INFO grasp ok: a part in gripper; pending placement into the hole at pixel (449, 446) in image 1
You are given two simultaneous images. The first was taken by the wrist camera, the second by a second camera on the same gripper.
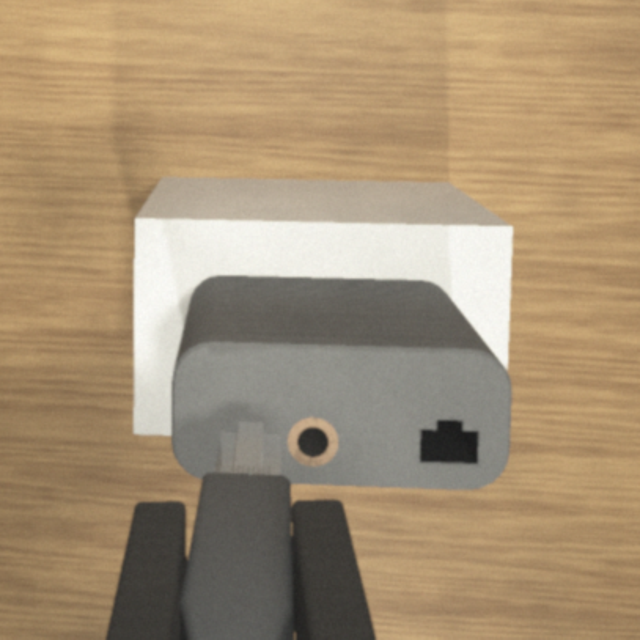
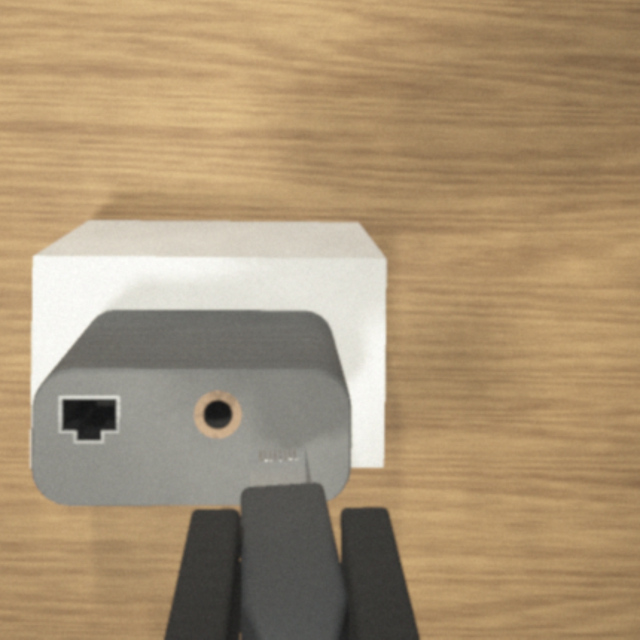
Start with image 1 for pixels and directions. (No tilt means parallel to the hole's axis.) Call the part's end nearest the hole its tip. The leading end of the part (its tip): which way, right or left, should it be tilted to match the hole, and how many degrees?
Left, 3°
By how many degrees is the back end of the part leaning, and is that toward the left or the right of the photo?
3°, toward the left.
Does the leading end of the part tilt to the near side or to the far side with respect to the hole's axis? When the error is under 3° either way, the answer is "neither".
neither
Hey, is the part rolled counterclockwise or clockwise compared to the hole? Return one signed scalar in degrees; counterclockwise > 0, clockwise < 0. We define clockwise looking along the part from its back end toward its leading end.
2
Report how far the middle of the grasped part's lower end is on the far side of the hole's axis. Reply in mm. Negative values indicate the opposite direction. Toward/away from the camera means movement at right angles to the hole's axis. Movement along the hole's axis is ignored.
-16
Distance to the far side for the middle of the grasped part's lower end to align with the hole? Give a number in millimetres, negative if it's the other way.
16
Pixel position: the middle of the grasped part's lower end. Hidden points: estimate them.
[251, 448]
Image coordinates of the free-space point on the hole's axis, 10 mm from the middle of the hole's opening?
[465, 480]
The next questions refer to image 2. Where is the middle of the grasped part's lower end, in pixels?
[277, 464]
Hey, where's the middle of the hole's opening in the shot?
[89, 414]
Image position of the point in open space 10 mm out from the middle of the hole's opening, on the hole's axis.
[74, 440]
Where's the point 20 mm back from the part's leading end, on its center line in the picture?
[284, 536]
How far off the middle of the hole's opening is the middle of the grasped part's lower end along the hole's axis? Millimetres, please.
10 mm
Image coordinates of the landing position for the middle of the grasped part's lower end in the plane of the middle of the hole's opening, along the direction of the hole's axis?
[276, 436]
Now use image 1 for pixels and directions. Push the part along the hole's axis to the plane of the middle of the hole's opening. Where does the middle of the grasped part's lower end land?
[251, 417]
